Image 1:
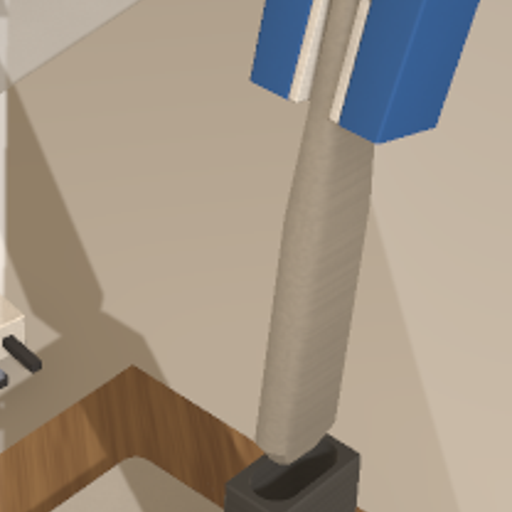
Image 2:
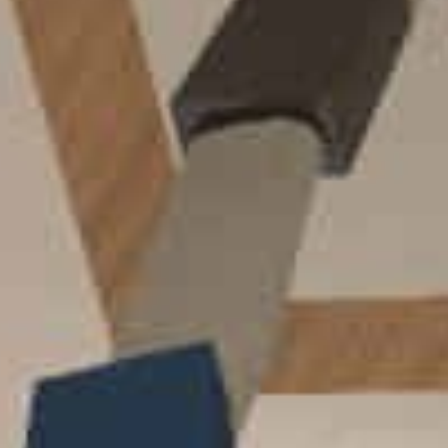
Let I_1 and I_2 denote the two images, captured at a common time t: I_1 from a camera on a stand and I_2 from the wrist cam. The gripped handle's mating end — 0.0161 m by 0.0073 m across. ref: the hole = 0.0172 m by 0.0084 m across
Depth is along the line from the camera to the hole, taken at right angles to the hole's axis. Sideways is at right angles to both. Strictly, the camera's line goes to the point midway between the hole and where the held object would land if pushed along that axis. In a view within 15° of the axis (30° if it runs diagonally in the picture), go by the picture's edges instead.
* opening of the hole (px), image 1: (294,468)
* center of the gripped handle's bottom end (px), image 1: (292,448)
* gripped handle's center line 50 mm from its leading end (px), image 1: (332,179)
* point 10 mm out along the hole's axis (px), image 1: (297,421)
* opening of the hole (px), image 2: (258,138)
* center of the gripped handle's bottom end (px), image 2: (259,138)
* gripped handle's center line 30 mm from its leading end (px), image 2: (217,272)
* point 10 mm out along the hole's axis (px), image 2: (236,179)
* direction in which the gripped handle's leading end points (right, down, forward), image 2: [0.19, -0.64, 0.74]
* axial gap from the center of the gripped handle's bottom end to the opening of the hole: 3 mm
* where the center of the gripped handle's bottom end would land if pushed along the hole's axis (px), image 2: (265,127)
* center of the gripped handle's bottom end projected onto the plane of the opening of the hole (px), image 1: (292,460)
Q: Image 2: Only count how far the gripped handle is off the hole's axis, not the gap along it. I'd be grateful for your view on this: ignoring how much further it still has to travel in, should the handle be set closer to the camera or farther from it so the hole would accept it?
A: farther
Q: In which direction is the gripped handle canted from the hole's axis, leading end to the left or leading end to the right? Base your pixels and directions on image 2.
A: left
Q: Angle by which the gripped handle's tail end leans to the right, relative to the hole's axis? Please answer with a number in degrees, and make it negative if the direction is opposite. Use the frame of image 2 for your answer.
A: 5
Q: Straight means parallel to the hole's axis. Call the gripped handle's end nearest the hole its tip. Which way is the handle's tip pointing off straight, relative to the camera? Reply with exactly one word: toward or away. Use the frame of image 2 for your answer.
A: away
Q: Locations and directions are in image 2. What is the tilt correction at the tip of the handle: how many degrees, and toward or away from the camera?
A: 4° toward the camera
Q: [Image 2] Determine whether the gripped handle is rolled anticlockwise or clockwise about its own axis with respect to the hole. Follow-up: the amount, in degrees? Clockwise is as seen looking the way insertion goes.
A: anticlockwise, 2°
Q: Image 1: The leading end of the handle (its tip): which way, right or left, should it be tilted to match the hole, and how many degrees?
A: Right, 4°
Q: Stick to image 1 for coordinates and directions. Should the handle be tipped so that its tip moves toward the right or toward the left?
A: Its tip should move toward the right.
